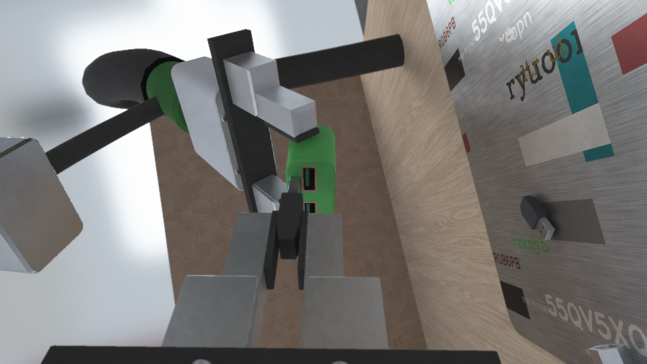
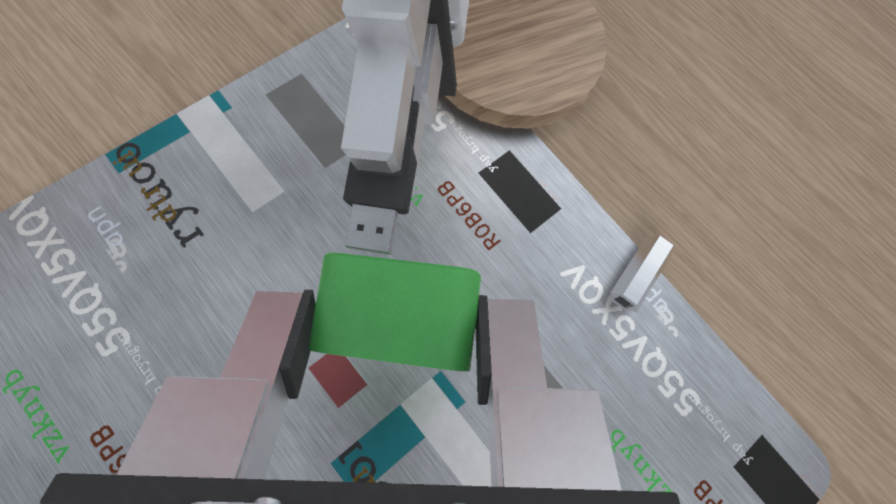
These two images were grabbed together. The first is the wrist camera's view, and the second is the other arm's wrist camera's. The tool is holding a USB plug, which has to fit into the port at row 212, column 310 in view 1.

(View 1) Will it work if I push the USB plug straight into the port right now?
Not yet. Swing the USB plug's back end 2° closer to the camera, pivoting on its tip. Shift the USB plug 6.9 mm right and 17.1 mm farther from the camera. Then push it straight in.

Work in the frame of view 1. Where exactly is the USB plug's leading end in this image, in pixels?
[296, 186]

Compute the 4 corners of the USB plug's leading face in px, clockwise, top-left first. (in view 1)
[290, 175], [301, 175], [302, 196], [291, 196]

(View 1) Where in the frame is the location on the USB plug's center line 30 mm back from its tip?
[288, 242]

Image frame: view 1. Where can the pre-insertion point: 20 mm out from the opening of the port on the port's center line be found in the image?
[308, 246]

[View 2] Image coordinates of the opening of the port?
[433, 268]

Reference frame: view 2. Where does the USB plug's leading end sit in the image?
[368, 251]

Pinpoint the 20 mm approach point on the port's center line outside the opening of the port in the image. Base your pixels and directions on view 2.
[442, 198]

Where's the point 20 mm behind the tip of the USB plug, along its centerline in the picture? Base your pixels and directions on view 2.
[381, 179]

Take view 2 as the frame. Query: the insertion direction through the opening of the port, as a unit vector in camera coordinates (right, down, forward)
[-0.13, 0.98, -0.16]

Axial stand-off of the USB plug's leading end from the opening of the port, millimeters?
1.9 mm

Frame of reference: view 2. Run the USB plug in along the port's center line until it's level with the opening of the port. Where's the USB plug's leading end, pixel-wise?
[367, 257]

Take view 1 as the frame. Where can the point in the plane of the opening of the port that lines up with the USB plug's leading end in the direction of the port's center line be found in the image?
[296, 183]

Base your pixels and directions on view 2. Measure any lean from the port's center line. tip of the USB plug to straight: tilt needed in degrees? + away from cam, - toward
-2°

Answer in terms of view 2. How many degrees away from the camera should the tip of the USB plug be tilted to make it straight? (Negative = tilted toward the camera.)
-2°
